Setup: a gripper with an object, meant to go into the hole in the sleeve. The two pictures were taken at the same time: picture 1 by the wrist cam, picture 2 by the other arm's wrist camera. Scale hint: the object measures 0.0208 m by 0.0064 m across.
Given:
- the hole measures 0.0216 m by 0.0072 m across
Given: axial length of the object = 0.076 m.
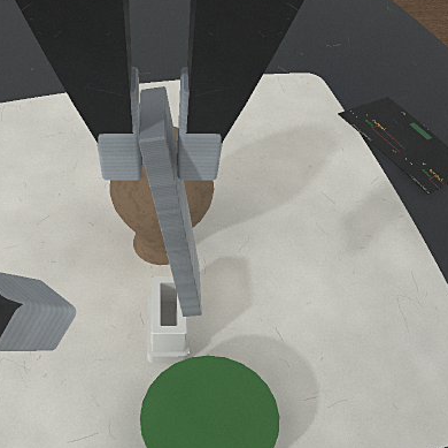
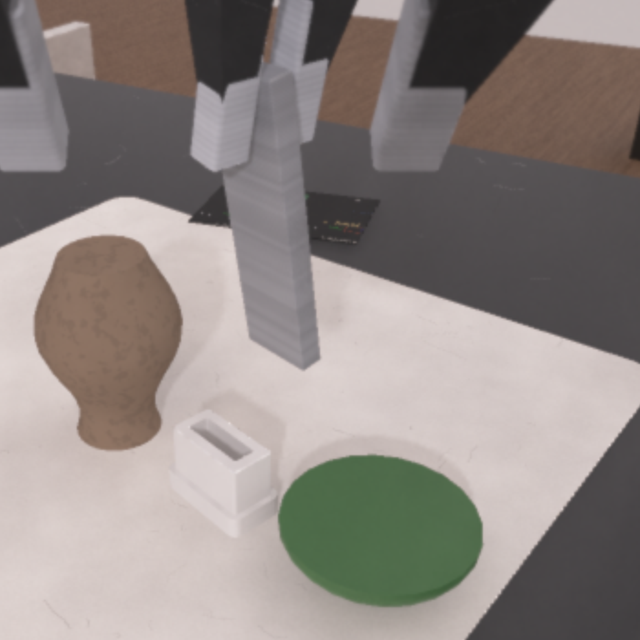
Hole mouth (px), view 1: [168, 303]
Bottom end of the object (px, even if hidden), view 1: [191, 290]
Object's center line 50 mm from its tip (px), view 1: [169, 188]
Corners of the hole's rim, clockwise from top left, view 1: [159, 282], [176, 282], [177, 325], [159, 325]
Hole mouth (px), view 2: [220, 438]
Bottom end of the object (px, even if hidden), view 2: [284, 349]
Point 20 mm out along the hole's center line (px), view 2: [219, 382]
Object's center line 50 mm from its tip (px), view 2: [261, 178]
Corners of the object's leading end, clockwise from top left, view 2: [251, 339], [266, 329], [319, 360], [303, 371]
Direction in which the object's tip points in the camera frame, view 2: [0.15, 0.76, 0.63]
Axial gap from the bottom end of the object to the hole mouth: 36.7 mm
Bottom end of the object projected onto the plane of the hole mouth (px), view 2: [282, 459]
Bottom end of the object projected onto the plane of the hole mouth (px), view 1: [186, 342]
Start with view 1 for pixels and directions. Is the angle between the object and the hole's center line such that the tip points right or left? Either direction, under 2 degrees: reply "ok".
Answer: Right
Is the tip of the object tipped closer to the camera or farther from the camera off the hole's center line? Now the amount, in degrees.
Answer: Farther, 1.0 degrees
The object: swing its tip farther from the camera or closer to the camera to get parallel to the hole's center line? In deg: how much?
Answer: Closer, 1.0 degrees
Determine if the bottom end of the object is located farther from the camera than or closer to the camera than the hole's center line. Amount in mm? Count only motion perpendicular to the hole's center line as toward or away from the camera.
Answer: Closer, 18.2 mm
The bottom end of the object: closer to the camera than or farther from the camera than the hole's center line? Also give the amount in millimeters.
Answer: Closer, 18.2 mm
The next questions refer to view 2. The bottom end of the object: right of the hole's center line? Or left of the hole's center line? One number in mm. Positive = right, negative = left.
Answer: +17.7
